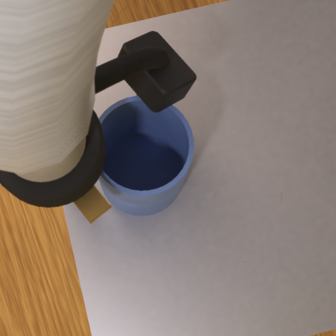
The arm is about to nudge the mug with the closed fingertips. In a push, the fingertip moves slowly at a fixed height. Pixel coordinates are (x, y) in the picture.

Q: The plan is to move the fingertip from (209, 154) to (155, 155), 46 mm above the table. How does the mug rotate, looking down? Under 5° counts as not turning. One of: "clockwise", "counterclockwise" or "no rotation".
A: no rotation
